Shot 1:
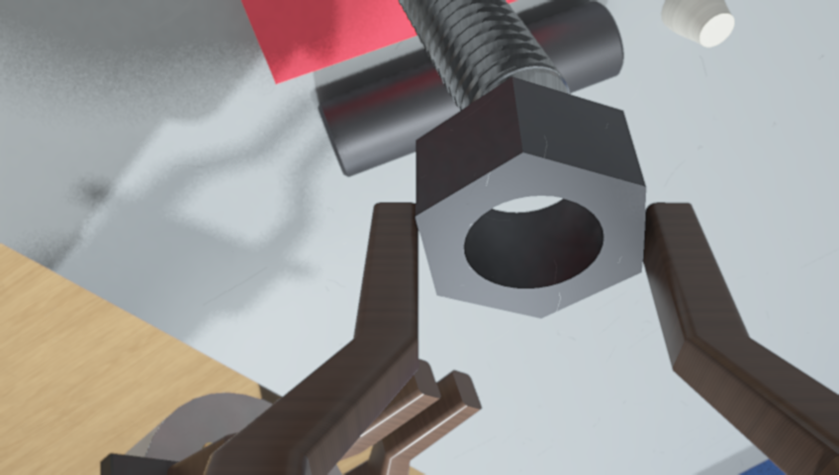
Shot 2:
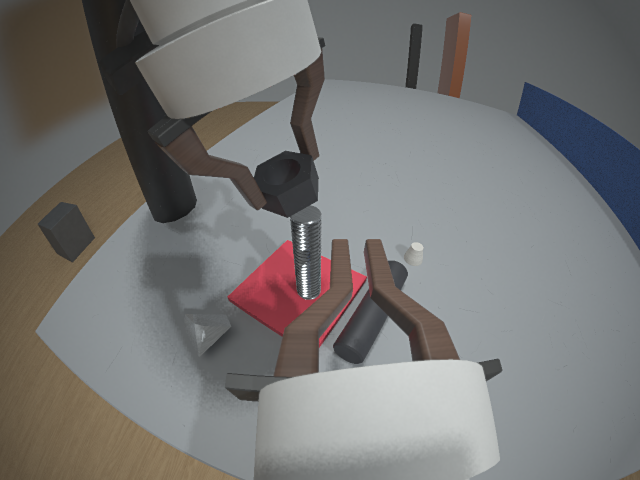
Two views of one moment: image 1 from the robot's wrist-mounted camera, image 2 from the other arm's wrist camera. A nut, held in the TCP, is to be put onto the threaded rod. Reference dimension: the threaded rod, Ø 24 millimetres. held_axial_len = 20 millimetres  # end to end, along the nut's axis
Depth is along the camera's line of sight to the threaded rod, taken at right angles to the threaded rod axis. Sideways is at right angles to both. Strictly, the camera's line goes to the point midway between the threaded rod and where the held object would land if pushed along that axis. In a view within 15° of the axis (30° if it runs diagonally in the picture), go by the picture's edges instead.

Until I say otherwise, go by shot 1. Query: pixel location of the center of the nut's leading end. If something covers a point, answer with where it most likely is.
(522, 167)
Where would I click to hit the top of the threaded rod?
(522, 114)
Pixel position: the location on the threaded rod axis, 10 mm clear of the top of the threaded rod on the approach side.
(541, 143)
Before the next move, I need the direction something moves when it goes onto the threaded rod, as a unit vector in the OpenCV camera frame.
[-0.30, -0.71, 0.64]
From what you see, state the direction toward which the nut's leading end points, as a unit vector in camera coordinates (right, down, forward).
[0.00, -0.73, 0.68]
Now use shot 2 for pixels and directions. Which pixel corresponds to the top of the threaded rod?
(305, 213)
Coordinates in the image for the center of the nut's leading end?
(290, 193)
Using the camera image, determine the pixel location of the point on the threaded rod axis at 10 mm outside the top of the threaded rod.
(305, 202)
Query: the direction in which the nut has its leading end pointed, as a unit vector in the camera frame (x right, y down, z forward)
[0.23, 0.53, 0.82]
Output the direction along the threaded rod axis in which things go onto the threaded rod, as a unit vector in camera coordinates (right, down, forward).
[0.01, 0.72, 0.70]
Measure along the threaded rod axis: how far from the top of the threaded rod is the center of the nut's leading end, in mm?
19.9 mm
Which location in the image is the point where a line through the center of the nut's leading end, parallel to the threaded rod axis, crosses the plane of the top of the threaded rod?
(292, 216)
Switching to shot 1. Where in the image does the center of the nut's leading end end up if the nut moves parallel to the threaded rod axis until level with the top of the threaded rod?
(485, 106)
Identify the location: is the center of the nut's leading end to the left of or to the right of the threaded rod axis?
left
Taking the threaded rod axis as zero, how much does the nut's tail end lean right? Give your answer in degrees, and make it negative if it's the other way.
-15
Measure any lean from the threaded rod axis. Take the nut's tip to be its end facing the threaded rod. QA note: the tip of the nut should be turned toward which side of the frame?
Left
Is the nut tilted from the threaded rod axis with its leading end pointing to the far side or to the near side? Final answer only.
far side
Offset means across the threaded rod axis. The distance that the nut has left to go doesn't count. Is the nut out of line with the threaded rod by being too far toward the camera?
Yes
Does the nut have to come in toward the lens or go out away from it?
out
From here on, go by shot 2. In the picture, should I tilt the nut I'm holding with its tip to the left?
Yes
